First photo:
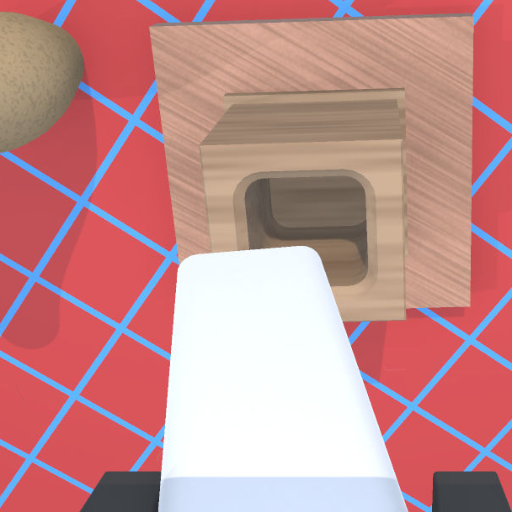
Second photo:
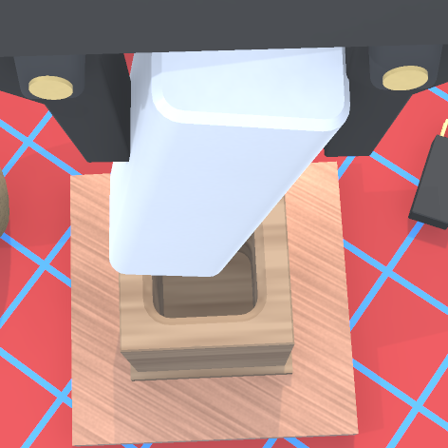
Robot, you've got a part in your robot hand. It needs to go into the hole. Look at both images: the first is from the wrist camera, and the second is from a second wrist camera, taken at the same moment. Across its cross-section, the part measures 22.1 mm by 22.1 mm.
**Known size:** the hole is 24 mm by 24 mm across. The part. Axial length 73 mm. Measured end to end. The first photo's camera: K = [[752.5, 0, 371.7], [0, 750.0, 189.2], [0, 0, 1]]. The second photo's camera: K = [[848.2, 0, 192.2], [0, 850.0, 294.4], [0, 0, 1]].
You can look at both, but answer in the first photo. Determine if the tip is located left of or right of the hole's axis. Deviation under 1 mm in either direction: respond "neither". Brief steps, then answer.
Tip at (252, 310), hole at (306, 237)
Gap along the axis ≈ 31.5 mm
Pushed straight in, it lands at (276, 235)
Its miss has a component of 29.6 px left
Scale that way ≈ 5.04 px/mm
Offset = 29.6 / 5.04 = 5.9 mm
Answer: Left

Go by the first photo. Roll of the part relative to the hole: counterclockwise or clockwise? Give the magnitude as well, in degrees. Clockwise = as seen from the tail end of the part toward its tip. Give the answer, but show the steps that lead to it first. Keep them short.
Across its tip, its midline runs from (188, 317) to (315, 304)
Matched to the hole, that would run from (188, 318) to (315, 302)
So it's rolled about 2° clockwise
Answer: 2° clockwise

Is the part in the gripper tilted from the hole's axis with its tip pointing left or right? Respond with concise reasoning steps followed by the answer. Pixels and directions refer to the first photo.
Tip at (252, 310)
30 mm back along its center line: (267, 426)
If it were straight, that would be at (215, 428)
The difference has a component of 49.1 px right
At about 8.23 px/mm, that's 49.1 / 8.23 = 6.0 mm
Its tail end leans asin(6.0 / 30) = 12° that way, so its tip points left
Answer: Left

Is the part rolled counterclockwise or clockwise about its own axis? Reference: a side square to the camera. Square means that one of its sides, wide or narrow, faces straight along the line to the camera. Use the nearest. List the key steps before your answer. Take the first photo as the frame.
Across its tip, its midline runs from (188, 317) to (315, 304)
Square to the camera, that would run from (188, 320) to (315, 301)
So it's rolled about 3° clockwise
Answer: Clockwise

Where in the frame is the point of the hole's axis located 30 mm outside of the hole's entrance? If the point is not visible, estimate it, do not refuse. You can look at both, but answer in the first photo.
(291, 308)

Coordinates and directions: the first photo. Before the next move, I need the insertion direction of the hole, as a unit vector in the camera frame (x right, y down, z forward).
[0.00, -0.33, 0.95]

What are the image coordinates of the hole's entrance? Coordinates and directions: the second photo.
(203, 263)

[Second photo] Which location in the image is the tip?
(166, 220)

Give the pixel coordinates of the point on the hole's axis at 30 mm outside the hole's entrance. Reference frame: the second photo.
(198, 224)

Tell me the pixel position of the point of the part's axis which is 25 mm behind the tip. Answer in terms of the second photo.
(186, 176)

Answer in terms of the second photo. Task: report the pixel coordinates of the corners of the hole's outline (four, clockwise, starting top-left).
(149, 215), (253, 209), (259, 312), (152, 317)

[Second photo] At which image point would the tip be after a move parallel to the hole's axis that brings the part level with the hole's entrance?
(177, 261)
